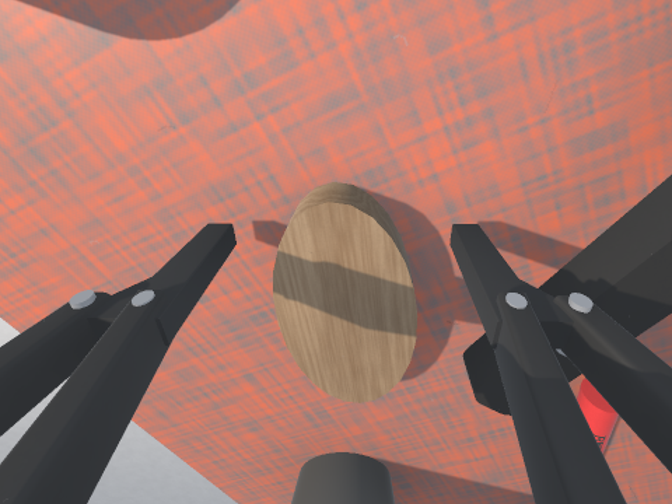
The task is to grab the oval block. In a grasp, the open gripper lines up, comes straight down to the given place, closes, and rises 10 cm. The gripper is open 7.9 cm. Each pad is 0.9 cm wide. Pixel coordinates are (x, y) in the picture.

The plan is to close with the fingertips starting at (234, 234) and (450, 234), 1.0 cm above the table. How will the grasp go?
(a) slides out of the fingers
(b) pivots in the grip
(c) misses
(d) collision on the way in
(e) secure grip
e
